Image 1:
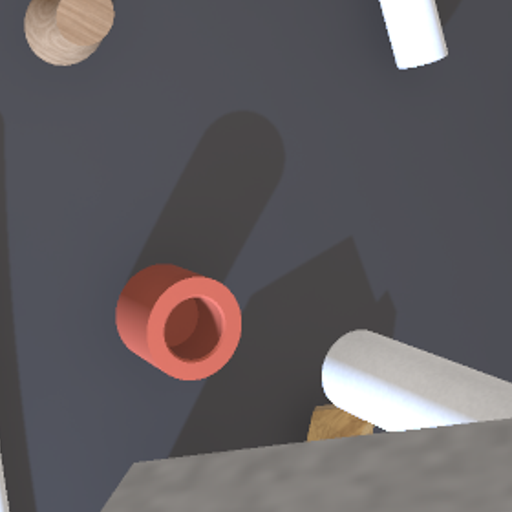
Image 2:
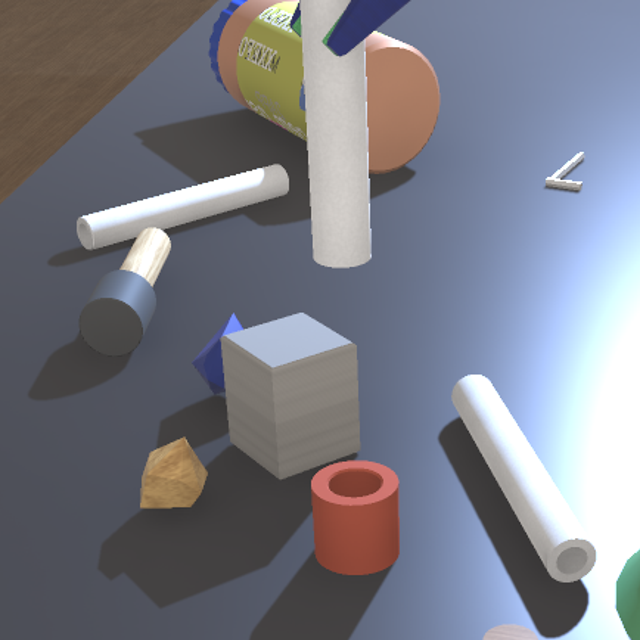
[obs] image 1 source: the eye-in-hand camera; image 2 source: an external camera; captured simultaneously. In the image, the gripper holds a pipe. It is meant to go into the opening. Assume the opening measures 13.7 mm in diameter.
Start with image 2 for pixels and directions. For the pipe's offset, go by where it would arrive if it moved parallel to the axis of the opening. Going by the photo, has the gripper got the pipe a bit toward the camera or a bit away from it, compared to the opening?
A bit toward the camera, 5.6 mm.

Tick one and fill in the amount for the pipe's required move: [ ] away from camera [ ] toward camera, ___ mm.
Away from camera, 5.6 mm

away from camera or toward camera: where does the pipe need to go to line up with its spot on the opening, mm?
away from camera, 5.6 mm

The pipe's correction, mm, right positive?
0.8 mm
